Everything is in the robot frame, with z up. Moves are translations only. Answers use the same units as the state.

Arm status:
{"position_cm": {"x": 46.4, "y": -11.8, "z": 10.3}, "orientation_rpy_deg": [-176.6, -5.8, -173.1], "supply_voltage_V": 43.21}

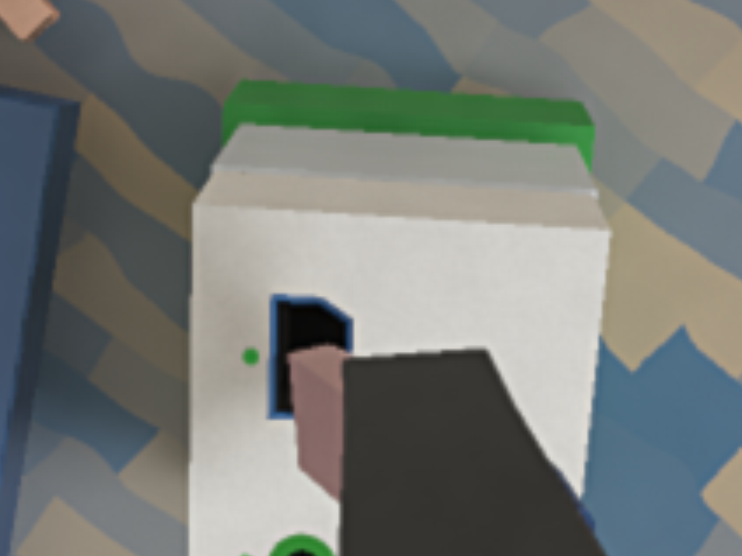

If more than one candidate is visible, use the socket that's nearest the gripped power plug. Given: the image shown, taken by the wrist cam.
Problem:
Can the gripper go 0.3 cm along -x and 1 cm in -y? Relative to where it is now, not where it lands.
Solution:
{"x": -0.3, "y": -1.0, "z": 0.0}
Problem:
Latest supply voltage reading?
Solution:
43.21 V
